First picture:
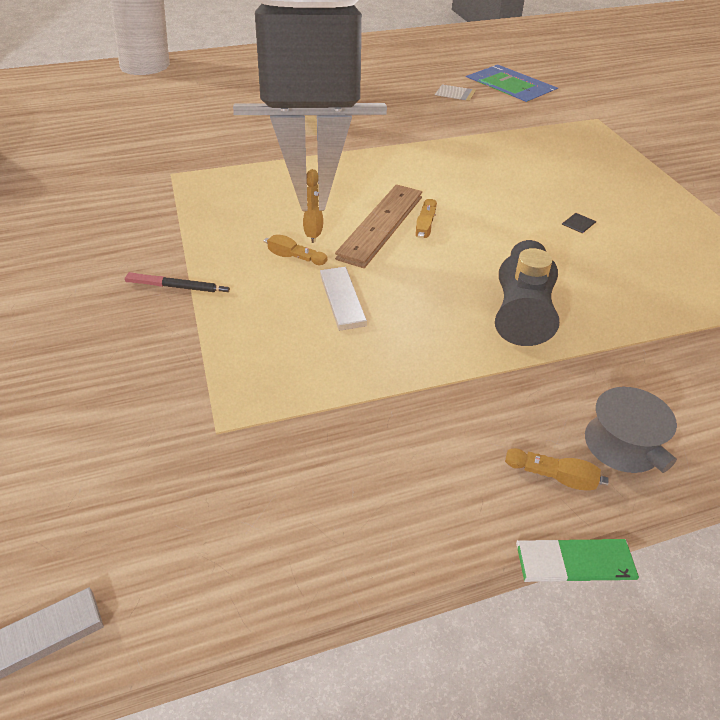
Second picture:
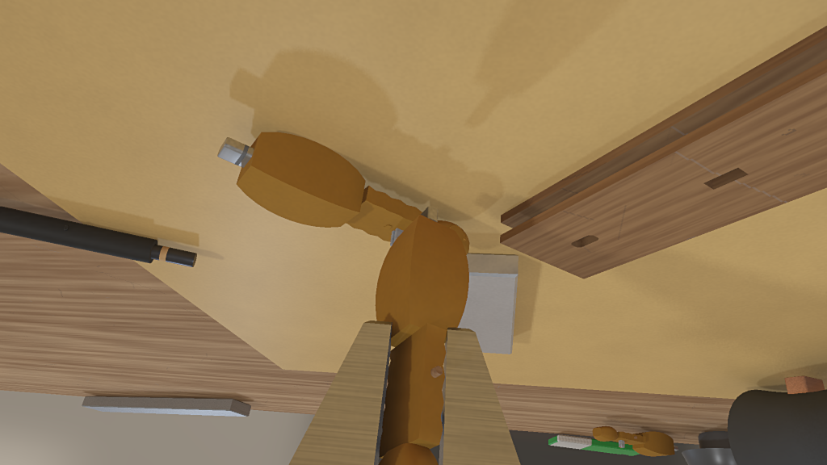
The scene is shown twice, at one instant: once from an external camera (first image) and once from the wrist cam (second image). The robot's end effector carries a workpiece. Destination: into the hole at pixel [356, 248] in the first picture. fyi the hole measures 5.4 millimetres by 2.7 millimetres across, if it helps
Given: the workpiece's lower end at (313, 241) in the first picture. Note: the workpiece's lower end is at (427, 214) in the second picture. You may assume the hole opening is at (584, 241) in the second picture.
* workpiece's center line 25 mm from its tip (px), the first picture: (312, 208)
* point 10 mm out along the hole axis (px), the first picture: (356, 236)
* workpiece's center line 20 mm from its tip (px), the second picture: (419, 308)
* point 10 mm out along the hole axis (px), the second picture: (587, 289)
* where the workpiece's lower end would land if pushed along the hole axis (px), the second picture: (428, 204)
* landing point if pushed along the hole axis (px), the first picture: (313, 244)
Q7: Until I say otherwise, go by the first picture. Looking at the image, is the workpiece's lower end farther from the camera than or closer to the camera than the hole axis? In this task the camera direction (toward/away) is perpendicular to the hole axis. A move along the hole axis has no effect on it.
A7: farther
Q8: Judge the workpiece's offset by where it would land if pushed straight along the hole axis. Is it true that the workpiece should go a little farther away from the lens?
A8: No
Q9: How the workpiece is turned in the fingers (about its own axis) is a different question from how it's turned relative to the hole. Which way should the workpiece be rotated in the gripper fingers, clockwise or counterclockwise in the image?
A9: Counterclockwise
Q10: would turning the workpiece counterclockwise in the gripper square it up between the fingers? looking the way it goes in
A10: yes
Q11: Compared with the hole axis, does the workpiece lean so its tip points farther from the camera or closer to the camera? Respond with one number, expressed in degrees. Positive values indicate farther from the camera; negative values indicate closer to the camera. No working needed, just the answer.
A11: -11
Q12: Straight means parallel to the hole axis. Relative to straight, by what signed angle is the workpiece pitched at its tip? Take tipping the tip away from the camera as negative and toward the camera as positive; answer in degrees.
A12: +11°
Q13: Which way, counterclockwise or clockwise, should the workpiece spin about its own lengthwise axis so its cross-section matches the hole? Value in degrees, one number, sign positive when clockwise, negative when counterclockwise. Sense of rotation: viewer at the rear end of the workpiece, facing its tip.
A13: 2
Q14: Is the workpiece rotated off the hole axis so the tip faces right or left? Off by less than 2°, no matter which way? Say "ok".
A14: ok
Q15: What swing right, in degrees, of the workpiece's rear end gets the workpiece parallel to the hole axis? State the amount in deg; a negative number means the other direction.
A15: -1
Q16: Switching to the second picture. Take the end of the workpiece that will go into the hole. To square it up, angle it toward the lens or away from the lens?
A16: Toward the lens
